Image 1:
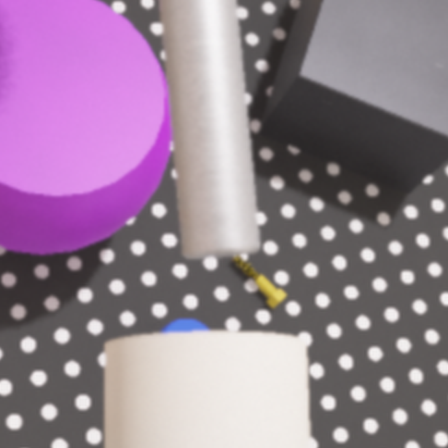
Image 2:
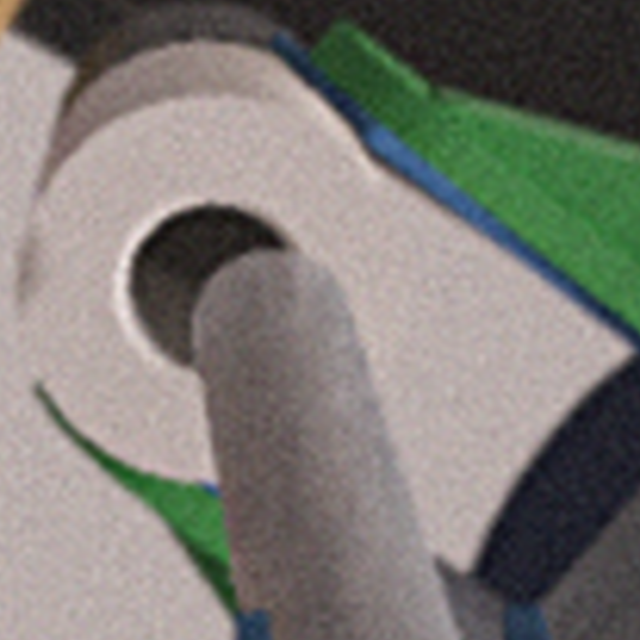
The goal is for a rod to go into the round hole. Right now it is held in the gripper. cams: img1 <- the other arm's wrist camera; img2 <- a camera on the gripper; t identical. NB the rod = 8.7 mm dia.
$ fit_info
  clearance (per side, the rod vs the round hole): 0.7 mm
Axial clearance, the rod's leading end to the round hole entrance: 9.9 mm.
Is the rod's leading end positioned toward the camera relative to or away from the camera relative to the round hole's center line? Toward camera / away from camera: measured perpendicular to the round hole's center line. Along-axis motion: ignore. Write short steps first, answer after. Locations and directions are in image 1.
Tip at (221, 255), round hole at (204, 344)
Gap along the axis ≈ 9.9 mm
Pushed straight in, it lands at (223, 342)
Its miss has a component of 2.3 px toward the camera
Scale that way ≈ 1.04 px/mm
Offset = 2.3 / 1.04 = 2.2 mm
Final answer: toward

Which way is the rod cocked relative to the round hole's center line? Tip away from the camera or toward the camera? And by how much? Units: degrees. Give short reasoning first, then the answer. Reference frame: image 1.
Tip at (221, 255)
20 mm back along its center line: (205, 81)
If it were straight, that would be at (218, 87)
The difference has a component of 8.6 px toward the camera
At about 3.08 px/mm, that's 8.6 / 3.08 = 2.8 mm
Its tail end leans asin(2.8 / 20) = 8° that way, so its tip points away from the camera
Final answer: away, 8 deg

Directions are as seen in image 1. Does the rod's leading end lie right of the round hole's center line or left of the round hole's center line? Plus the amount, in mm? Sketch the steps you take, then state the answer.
Tip at (221, 255), round hole at (204, 344)
Gap along the axis ≈ 9.9 mm
Pushed straight in, it lands at (223, 342)
Its miss has a component of 19.1 px right
Scale that way ≈ 8.93 px/mm
Offset = 19.1 / 8.93 = 2.1 mm
Final answer: right, 2.1 mm

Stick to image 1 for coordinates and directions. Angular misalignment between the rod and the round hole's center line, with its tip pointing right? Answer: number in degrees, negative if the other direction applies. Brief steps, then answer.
Tip at (221, 255)
20 mm back along its center line: (205, 81)
If it were straight, that would be at (218, 87)
The difference has a component of 13.0 px left
At about 8.73 px/mm, that's 13.0 / 8.73 = 1.5 mm
Its tail end leans asin(1.5 / 20) = 4° that way, so its tip points right
Final answer: +4
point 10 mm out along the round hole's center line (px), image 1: (202, 258)
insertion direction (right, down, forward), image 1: [0.00, 0.98, -0.18]
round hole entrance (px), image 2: (212, 290)
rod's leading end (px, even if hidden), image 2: (271, 323)
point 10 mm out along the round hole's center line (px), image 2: (215, 323)
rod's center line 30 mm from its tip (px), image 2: (327, 548)
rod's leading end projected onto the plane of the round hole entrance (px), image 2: (265, 290)
